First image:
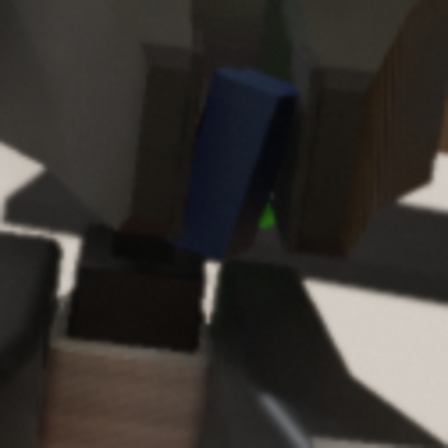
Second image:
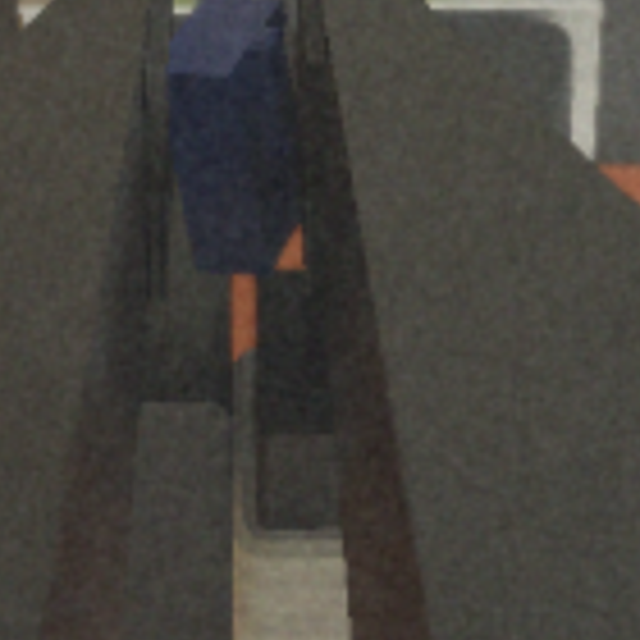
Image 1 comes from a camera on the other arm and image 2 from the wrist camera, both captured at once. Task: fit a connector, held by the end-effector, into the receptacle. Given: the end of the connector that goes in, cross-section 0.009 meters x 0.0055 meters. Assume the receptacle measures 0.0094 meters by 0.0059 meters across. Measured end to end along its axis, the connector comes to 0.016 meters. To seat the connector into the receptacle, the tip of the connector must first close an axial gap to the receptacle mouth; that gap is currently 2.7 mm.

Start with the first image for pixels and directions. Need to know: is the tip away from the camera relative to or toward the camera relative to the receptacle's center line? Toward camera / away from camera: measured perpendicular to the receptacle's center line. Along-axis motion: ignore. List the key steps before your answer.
The first image: tip at (209, 246), receptacle at (143, 247)
The second image: tip at (257, 236), receptacle at (347, 338)
Let g be the gap along the axis, d the offset away from the first image's camera, and s the offset to the right in the first image
s ≈ 6.1 mm
In the first image it looks 0.9 mm out along the axis: 0.97 g + 0.25 d - 0.01 s = 0.9
In the second image it looks 6.3 mm out along the axis: 0.78 g - 0.63 d - 0.03 s = 6.3
Solving: g = 2.8 mm, d = -6.9 mm
Answer: toward
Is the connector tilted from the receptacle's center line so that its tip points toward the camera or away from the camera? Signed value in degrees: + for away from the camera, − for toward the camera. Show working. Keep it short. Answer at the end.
If it were straight, the connector would be seen about 76° from end-on
It's seen about 76° from end-on
Its back end leans 76 - 76 = 0°
Answer: 0
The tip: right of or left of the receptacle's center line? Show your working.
Tip at (209, 246), receptacle at (143, 247)
Gap along the axis ≈ 2.7 mm
Pushed straight in, it lands at (205, 275)
Its miss has a component of 65.2 px right
Scale that way ≈ 10.74 px/mm
Offset = 65.2 / 10.74 = 6.1 mm
Answer: right
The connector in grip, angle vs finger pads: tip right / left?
left
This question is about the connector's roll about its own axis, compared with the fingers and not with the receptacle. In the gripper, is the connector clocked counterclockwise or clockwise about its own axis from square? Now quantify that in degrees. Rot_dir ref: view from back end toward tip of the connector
clockwise, 22 deg
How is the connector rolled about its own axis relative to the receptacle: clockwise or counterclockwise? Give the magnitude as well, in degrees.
clockwise, 22 deg
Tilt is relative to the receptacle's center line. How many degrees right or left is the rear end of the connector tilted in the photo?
10° right.
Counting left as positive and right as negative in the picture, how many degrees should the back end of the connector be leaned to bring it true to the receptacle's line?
10°
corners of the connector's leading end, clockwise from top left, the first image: (164, 242), (198, 229), (251, 250), (220, 265)
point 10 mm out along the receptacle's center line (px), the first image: (156, 145)
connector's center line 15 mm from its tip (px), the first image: (261, 90)
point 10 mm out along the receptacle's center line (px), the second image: (349, 204)
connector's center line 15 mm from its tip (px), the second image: (218, 43)
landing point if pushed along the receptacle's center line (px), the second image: (257, 269)
